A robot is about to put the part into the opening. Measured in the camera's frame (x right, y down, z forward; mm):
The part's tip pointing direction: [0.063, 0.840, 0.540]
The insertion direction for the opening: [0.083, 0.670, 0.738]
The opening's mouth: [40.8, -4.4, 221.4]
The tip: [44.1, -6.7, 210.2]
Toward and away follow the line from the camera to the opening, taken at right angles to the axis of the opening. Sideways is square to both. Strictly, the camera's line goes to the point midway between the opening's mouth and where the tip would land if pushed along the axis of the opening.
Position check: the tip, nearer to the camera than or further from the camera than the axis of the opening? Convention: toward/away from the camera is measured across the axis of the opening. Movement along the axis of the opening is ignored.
nearer

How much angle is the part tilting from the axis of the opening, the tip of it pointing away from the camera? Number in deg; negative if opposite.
-15

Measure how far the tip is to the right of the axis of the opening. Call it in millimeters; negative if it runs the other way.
5.2

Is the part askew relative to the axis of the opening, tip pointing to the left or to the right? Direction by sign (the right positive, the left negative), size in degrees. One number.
2
